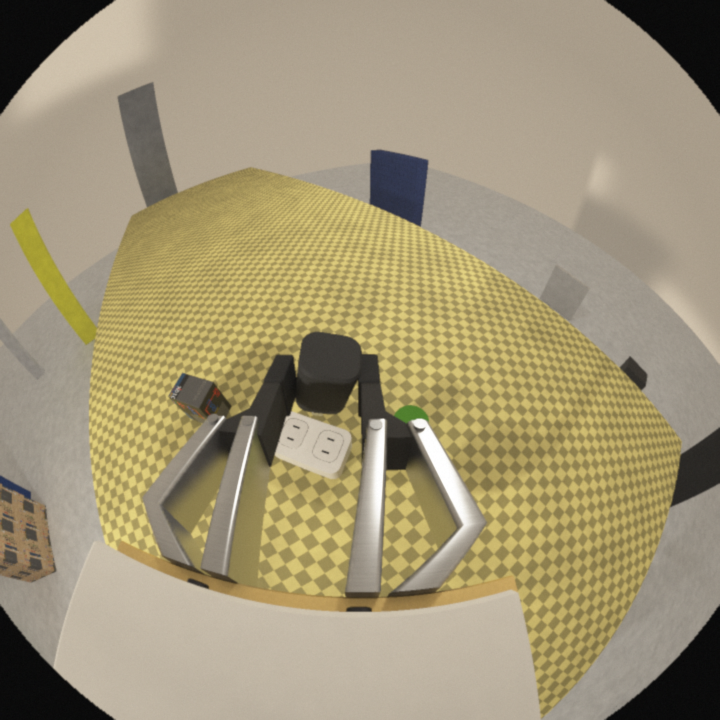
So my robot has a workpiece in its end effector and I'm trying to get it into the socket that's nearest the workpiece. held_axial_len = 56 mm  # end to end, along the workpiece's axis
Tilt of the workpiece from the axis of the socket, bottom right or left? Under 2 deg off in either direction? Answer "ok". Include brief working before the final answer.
Bottom at (317, 405)
50 mm back along its center line: (329, 361)
If it were straight, that would be at (304, 352)
The difference has a component of 22.1 px right
At about 2.17 px/mm, that's 22.1 / 2.17 = 10.2 mm
Its top leans asin(10.2 / 50) = 12° that way, so its bottom points left
Answer: left

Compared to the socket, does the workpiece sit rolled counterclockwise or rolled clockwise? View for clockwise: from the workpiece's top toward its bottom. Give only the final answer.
counterclockwise

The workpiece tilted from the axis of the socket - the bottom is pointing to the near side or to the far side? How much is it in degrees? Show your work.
Bottom at (317, 405)
50 mm back along its center line: (329, 361)
If it were straight, that would be at (304, 352)
The difference has a component of 12.8 px to the near side
At about 1.68 px/mm, that's 12.8 / 1.68 = 7.6 mm
Its top leans asin(7.6 / 50) = 9° that way, so its bottom points to the far side
Answer: 9 deg to the far side

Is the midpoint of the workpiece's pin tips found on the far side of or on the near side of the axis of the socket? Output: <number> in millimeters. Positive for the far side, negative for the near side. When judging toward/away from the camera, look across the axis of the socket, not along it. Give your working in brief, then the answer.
Bottom at (317, 405), socket at (328, 445)
Gap along the axis ≈ 79.1 mm
Pushed straight in, it lands at (330, 448)
Its miss has a component of 3.0 px to the near side
Scale that way ≈ 1.06 px/mm
Offset = 3.0 / 1.06 = 2.8 mm
Answer: -2.8

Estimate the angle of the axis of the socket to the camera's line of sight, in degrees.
21
